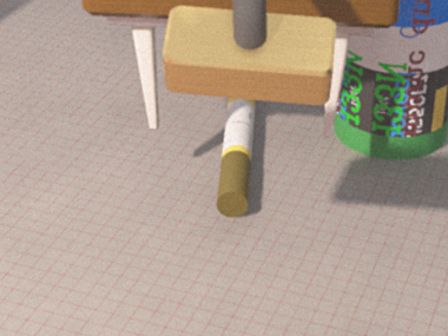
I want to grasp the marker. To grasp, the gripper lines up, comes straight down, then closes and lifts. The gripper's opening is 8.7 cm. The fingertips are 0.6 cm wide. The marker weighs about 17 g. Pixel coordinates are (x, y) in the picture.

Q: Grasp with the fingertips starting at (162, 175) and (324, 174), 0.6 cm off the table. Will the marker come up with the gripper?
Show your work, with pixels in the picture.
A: Way in: clear.
The fingers overlap it by 1.0 cm from their tips.
Width at the pads: 1.5 cm
Once gripped, the pads press on it head-on.
Weight: about 17 g
Center of mass: (238, 134), 3.8 cm horizontally from the middle of where it's gripped
The pads can hold that.
Answer: Yes
